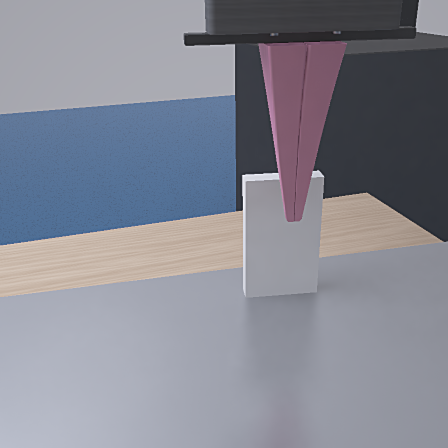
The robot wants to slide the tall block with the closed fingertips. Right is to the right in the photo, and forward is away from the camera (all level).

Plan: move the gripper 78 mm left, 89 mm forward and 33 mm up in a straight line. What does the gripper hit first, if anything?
The tall block
